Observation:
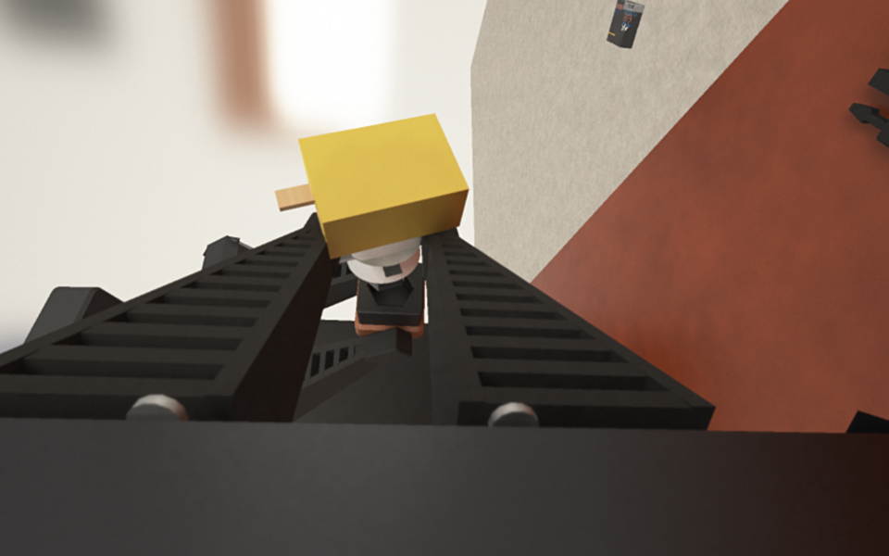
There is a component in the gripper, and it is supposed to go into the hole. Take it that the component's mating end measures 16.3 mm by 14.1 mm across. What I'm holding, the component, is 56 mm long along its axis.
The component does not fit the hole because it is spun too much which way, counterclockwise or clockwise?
counterclockwise
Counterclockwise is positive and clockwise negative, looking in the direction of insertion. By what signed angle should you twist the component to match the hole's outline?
-20°
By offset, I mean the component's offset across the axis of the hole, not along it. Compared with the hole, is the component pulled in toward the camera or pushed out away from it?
Pulled in
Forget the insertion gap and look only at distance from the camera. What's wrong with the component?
Too close to the camera.
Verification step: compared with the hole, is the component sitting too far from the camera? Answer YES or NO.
NO
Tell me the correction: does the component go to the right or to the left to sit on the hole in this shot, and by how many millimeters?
To the right, 2.5 millimeters
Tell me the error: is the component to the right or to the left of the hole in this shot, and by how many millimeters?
To the left, 2.5 millimeters
